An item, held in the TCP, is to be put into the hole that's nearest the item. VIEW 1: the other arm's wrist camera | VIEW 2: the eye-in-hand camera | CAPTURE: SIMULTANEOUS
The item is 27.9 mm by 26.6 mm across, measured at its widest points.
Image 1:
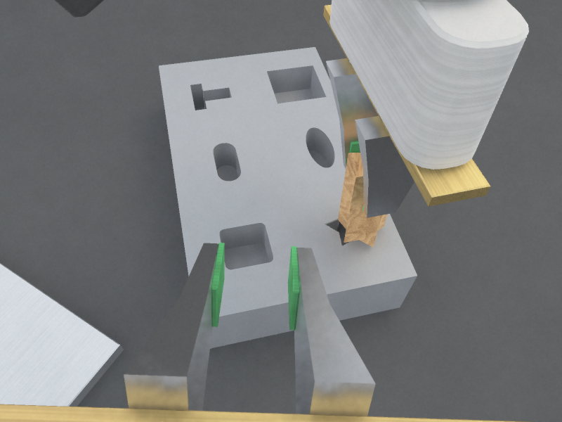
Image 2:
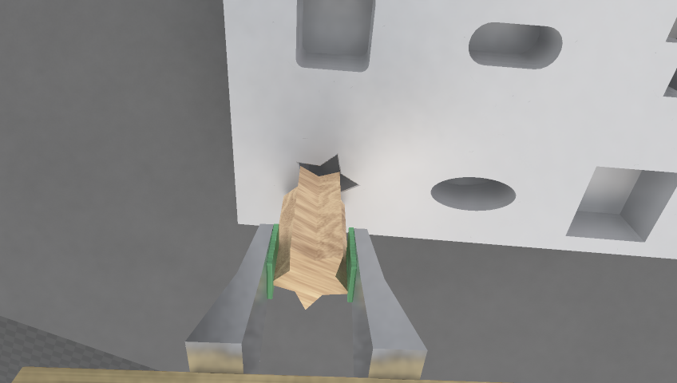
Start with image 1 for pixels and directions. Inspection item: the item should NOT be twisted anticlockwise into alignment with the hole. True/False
False
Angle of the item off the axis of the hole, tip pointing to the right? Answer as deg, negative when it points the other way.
2
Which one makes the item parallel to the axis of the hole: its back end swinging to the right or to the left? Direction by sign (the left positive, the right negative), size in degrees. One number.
-2
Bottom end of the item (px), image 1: [360, 228]
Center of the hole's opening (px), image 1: [350, 226]
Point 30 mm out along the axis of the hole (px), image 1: [358, 196]
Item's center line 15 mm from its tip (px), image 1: [363, 213]
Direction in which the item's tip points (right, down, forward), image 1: [0.00, 0.62, 0.78]
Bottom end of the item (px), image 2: [315, 192]
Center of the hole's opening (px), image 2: [324, 182]
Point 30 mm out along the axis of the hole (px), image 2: [319, 222]
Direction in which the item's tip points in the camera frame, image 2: [-0.01, -0.52, 0.85]
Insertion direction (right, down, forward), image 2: [0.04, -0.54, 0.84]
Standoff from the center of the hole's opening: 0.9 mm
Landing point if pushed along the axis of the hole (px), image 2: [316, 191]
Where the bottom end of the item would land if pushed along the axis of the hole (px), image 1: [359, 229]
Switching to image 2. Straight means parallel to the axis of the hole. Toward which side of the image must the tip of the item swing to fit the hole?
Right
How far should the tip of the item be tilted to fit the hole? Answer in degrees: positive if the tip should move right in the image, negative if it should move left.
+3°
